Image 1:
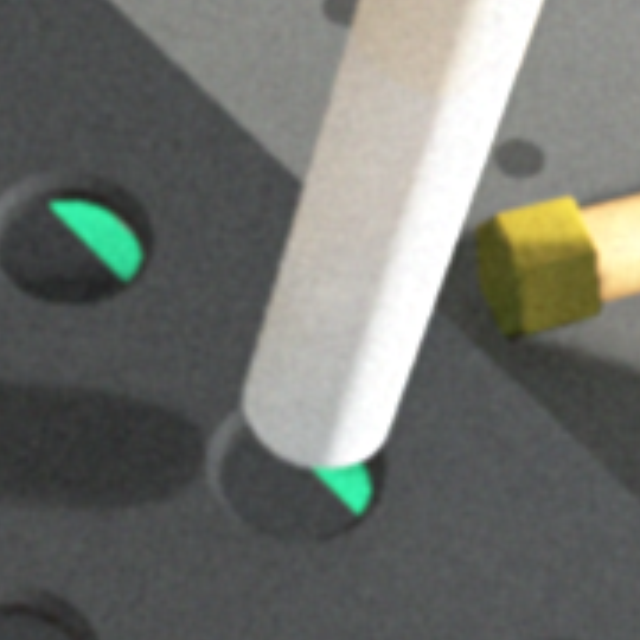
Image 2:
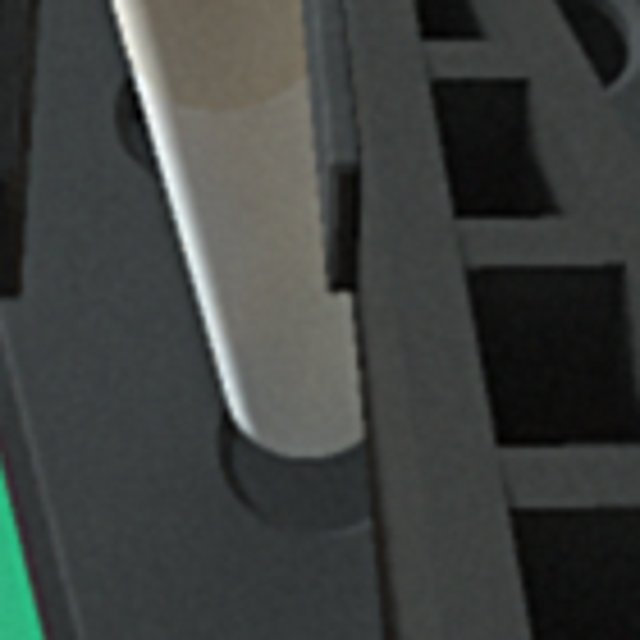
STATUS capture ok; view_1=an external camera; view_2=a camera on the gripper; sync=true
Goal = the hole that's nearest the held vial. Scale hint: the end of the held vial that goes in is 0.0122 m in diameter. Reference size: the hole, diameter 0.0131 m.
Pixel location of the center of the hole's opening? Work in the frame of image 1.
(296, 466)

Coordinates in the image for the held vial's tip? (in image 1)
(312, 415)

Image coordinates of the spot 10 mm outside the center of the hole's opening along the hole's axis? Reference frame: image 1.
(304, 400)

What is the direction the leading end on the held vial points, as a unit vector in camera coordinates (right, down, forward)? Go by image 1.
[-0.17, 0.62, 0.77]

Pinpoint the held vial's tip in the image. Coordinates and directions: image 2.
(311, 386)

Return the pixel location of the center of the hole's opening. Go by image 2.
(319, 442)

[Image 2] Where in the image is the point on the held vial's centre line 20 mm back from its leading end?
(278, 243)

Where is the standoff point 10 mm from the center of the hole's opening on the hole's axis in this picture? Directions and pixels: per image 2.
(323, 375)

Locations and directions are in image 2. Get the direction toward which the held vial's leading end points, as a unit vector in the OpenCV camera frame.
[0.14, 0.67, 0.73]

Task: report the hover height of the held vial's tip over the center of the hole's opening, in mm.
8

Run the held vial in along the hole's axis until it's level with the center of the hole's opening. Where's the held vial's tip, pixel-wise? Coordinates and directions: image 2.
(308, 438)

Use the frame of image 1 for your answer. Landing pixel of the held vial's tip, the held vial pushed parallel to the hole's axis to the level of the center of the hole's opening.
(306, 466)

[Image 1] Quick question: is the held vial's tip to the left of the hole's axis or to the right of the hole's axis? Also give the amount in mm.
1 mm right

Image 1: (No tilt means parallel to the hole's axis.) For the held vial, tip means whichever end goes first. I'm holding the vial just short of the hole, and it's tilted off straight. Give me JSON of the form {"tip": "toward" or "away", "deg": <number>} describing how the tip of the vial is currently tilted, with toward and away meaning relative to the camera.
{"tip": "toward", "deg": 5}

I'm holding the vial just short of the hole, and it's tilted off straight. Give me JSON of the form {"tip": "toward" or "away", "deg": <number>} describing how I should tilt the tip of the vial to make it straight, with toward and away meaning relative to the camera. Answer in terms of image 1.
{"tip": "away", "deg": 5}

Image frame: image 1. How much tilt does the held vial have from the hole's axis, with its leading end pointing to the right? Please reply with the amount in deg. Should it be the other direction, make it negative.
-7

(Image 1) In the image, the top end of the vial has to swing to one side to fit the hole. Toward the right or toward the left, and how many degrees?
Toward the left, 7°

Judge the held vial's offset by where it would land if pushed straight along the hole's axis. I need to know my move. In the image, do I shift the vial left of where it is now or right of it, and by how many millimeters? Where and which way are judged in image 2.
Right of it, 1 mm

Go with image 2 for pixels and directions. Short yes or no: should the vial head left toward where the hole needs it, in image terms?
No
